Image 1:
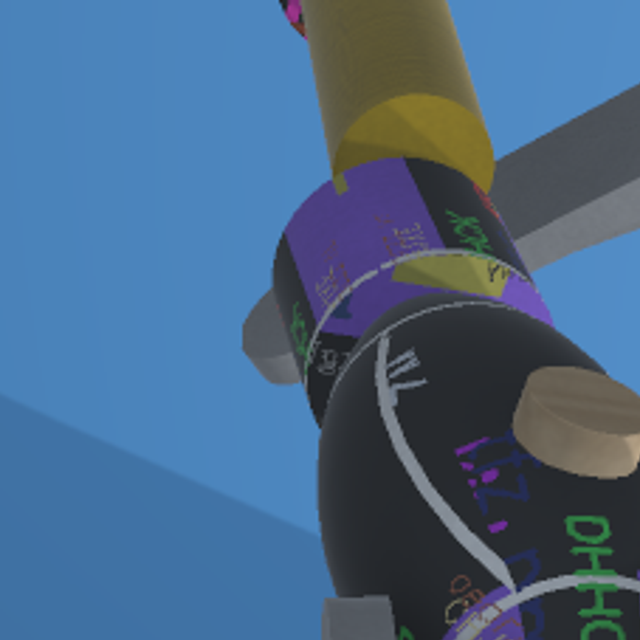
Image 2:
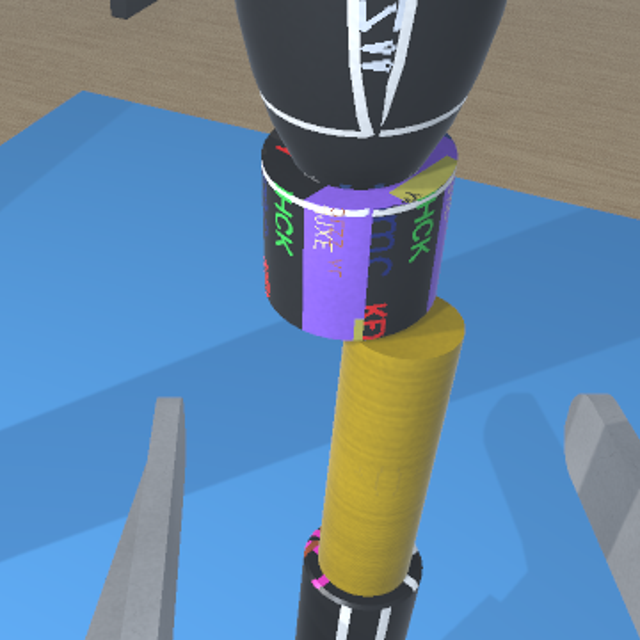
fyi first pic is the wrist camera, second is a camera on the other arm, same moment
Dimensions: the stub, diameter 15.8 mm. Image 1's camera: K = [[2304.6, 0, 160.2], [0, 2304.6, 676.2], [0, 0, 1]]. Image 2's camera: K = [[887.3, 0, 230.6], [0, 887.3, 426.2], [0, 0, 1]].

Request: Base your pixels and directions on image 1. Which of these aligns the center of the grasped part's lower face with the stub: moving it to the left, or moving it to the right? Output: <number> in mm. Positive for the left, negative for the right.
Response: -4.4
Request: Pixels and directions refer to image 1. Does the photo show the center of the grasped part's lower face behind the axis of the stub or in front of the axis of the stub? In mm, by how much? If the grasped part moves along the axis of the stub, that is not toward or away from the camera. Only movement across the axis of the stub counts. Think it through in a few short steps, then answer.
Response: Image 1: leading end at x=388, y=266, stub at x=413, y=170
Image 2: leading end at x=349, y=283, stub at x=405, y=321
Let g be the gap along the axis, d the offset away from image 1's camera, and s the offset to the right in image 1
s ≈ -4.4 mm
In image 1 it looks 8.4 mm out along the axis: 0.44 g + 0.9 d + 0.02 s = 8.4
In image 2 it looks 4.1 mm out along the axis: 0.81 g + 0.05 d - 0.59 s = 4.1
Solving: g = 1.3 mm, d = 8.8 mm
Final answer: behind, 8.8 mm
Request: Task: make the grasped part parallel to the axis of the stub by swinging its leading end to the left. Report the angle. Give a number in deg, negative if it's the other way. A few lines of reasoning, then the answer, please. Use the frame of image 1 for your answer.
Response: Leading end at x=388, y=266
50 mm back along its center line: x=507, y=548
If it were straight, that would be at x=448, y=550
The difference has a component of 58.1 px to the right
At about 12.21 px/mm, that's 58.1 / 12.21 = 4.8 mm
Its rear end leans asin(4.8 / 50) = 6° that way, so its leading end points to the left
Final answer: -6
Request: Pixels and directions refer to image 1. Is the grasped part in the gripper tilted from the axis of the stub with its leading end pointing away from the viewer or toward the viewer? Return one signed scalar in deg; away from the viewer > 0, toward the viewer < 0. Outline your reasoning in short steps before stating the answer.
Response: Leading end at x=388, y=266
50 mm back along its center line: x=507, y=548
If it were straight, that would be at x=448, y=550
The difference has a component of 12.8 px away from the viewer
At about 9.82 px/mm, that's 12.8 / 9.82 = 1.3 mm
Its rear end leans asin(1.3 / 50) = 1° that way, so its leading end points toward the viewer
Final answer: -1
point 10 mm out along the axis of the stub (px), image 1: x=424, y=217
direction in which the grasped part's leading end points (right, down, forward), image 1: [-0.12, -0.61, 0.78]
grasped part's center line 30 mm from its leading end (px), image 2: x=363, y=77
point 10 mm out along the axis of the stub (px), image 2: x=416, y=258
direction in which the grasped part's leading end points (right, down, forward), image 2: [0.05, 0.66, 0.75]
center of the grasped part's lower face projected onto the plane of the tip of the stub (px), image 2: x=349, y=291
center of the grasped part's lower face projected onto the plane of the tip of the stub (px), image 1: x=387, y=260
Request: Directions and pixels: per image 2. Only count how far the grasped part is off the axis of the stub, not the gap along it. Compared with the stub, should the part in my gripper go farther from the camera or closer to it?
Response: It should go closer to the camera.
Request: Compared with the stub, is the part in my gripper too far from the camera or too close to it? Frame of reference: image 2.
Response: It's too far from the camera.
